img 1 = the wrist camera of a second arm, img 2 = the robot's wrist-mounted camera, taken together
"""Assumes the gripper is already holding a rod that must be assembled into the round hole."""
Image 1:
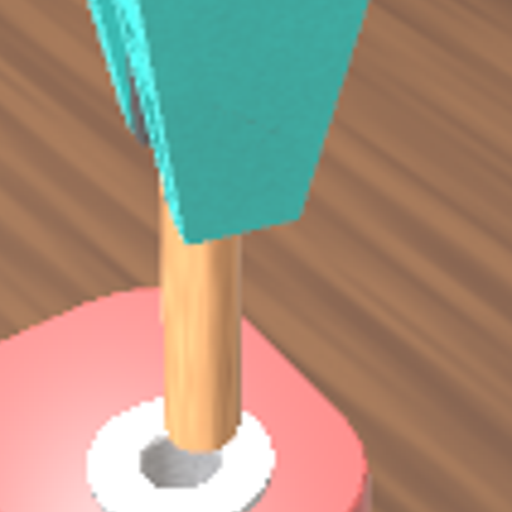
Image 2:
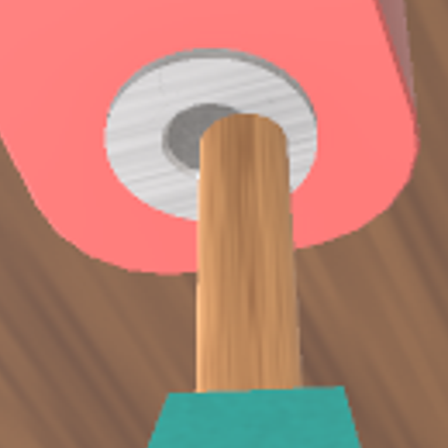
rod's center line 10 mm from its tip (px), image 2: (246, 247)
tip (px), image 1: (202, 429)
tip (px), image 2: (243, 143)
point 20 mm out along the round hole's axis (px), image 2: (195, 362)
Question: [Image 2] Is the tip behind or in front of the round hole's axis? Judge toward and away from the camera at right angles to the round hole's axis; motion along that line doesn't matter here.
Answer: in front
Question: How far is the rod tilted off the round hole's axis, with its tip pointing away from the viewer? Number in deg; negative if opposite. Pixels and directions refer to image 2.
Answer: -0.9
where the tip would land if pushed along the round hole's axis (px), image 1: (203, 443)
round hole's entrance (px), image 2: (211, 142)
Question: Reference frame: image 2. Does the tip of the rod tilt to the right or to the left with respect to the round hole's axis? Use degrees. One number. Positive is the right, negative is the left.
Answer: -2.7
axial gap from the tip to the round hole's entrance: 1.6 mm
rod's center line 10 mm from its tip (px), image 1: (201, 340)
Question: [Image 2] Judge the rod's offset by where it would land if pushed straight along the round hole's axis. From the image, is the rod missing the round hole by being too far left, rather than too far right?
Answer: No
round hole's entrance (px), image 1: (180, 460)
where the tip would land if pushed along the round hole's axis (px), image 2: (244, 128)
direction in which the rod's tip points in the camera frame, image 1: [-0.02, 0.84, 0.54]
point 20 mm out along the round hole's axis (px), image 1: (165, 279)
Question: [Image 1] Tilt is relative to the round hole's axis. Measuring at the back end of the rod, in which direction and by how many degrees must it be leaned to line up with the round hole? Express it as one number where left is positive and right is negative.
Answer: +2.8°
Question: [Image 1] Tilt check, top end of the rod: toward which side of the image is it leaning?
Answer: Right
